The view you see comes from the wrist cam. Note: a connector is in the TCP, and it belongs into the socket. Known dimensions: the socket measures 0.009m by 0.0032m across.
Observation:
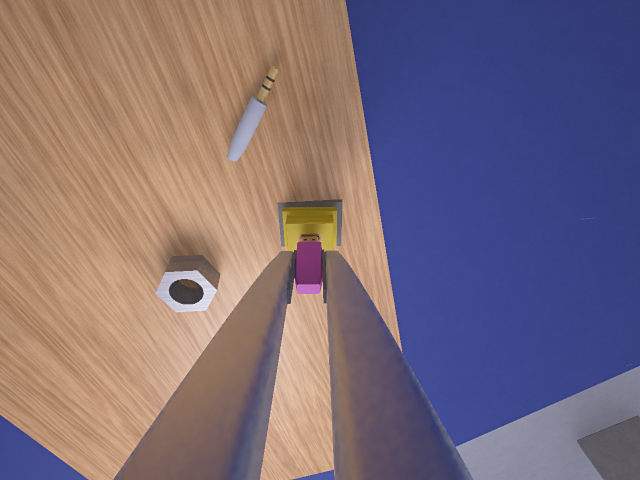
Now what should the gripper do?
It's lined up and straight, so guide it straight in.

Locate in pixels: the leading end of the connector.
(309, 238)

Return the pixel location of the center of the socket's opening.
(310, 238)

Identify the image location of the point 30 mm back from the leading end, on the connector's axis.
(308, 278)

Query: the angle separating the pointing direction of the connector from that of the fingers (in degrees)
13°

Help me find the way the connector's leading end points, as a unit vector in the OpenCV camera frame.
[-0.01, -0.54, 0.84]

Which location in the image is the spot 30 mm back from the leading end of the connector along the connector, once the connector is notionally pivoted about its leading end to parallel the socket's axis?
(308, 278)

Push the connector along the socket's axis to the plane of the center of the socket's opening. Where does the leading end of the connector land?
(309, 238)

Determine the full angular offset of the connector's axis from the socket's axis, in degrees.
0°
